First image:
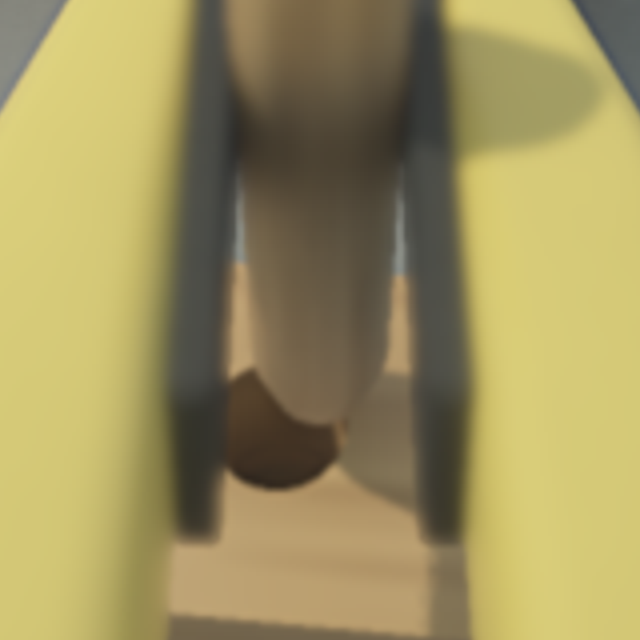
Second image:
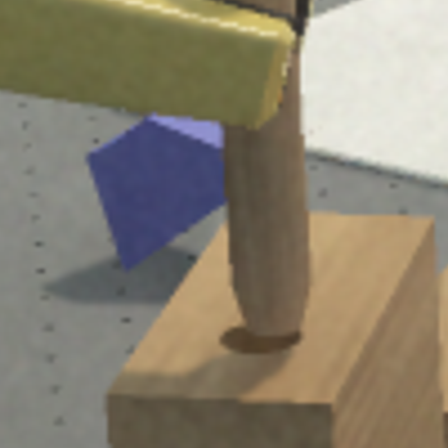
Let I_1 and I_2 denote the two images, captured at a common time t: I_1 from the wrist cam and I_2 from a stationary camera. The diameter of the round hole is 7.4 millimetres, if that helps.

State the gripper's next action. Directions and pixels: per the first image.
Move the gripped rod 2.3 mm to the left and 1.5 mm toward the viewer. Then push it straight in.
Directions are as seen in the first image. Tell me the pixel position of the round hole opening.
x=277, y=425
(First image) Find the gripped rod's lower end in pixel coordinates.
x=320, y=379
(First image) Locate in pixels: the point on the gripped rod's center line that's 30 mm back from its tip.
x=320, y=48
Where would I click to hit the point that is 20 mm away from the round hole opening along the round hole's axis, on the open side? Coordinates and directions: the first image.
x=269, y=234
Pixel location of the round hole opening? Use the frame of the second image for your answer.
x=261, y=337
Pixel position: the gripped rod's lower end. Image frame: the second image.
x=274, y=325
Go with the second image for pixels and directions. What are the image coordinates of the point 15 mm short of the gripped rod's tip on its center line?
x=264, y=163
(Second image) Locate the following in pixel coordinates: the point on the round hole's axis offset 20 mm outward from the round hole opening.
x=247, y=122
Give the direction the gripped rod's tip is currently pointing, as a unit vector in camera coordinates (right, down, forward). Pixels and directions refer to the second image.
[0.04, 0.94, 0.33]
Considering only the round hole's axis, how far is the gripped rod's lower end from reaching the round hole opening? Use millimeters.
2.1 mm
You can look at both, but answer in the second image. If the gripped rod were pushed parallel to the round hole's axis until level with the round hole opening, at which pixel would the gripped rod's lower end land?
x=275, y=347
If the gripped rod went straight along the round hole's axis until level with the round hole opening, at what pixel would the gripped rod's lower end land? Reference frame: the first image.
x=320, y=397
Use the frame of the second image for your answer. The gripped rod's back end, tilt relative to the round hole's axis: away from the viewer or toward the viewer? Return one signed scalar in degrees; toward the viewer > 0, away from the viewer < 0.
0.0
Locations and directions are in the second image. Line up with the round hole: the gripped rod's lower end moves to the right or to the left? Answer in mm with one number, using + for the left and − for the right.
+1.2
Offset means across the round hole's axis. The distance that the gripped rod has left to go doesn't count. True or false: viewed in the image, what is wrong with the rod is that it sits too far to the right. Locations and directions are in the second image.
True
